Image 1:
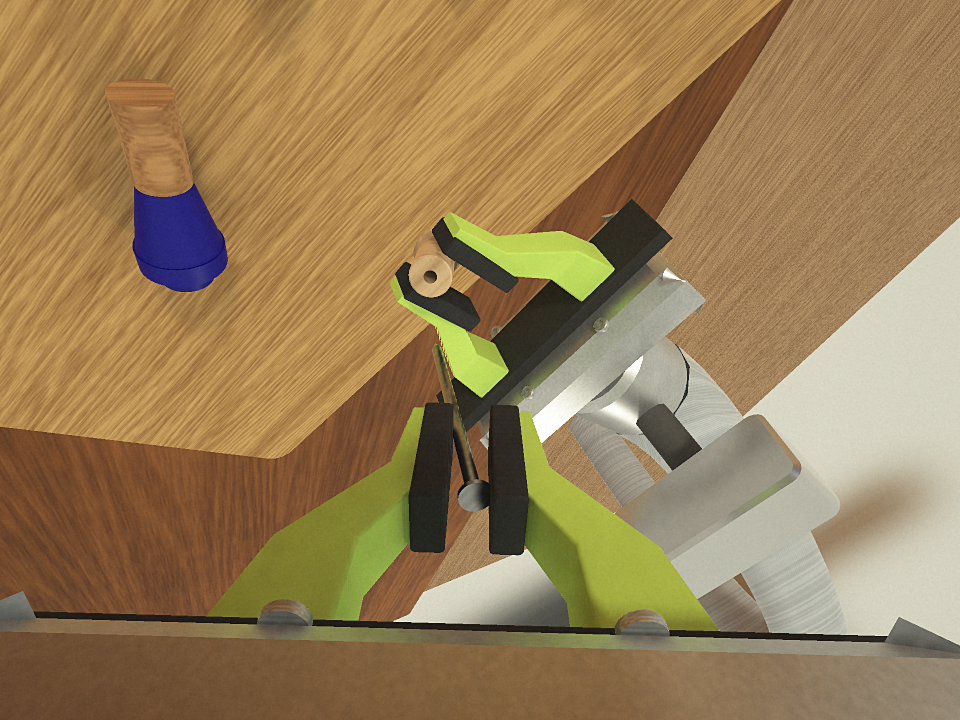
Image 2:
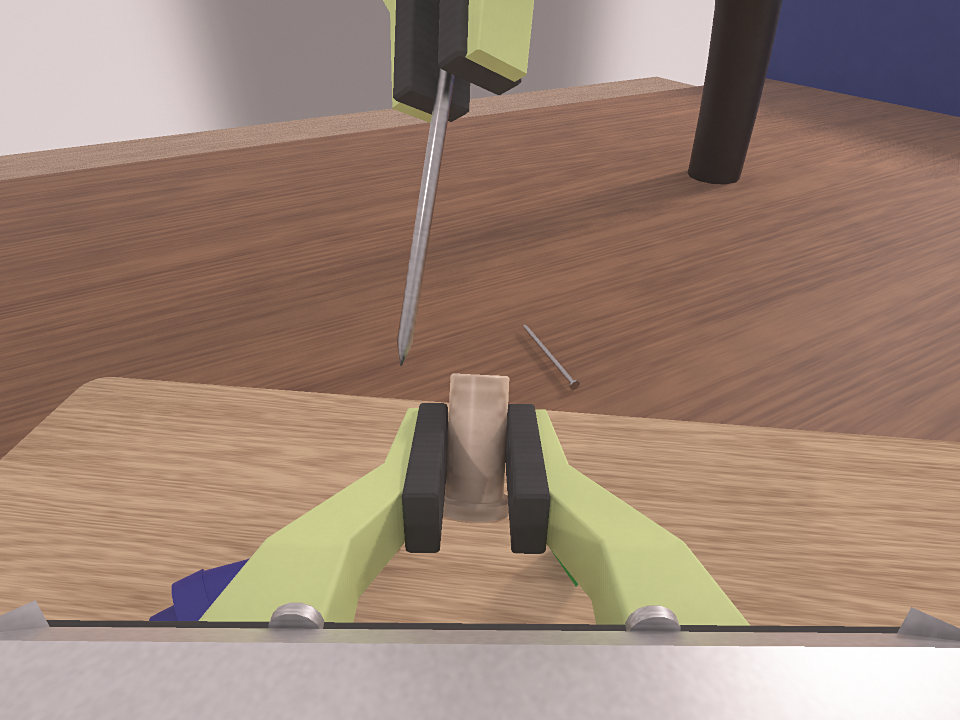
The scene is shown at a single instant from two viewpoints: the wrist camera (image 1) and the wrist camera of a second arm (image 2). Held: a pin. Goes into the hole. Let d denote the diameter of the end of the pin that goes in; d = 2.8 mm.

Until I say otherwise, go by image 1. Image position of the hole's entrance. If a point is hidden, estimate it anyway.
[430, 276]

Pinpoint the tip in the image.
[435, 344]

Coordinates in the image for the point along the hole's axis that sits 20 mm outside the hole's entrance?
[422, 301]

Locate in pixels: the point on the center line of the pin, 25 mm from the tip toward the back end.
[446, 385]

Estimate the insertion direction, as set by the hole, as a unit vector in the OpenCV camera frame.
[0.00, -0.43, 0.91]

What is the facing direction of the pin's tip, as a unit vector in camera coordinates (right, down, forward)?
[-0.18, -0.42, 0.89]

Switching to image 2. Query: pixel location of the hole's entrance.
[480, 374]

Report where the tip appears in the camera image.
[401, 365]

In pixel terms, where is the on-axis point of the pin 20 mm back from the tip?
[419, 250]

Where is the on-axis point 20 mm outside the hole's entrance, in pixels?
[485, 274]

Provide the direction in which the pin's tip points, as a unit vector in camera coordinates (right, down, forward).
[-0.17, 0.98, 0.11]

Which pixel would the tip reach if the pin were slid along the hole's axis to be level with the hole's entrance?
[400, 370]

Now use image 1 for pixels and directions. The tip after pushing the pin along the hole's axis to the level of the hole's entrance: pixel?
[435, 342]

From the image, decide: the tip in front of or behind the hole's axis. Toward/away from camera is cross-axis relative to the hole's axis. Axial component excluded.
Behind

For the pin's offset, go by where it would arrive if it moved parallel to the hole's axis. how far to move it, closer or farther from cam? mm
closer, 18.3 mm

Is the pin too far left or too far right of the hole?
right

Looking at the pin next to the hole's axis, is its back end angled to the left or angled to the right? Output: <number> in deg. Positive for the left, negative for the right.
-10

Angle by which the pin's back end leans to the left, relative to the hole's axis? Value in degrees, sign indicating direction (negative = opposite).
-10

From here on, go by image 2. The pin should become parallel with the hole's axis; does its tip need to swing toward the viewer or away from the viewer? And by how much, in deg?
8° toward

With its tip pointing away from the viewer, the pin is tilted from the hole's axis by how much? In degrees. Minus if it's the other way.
8
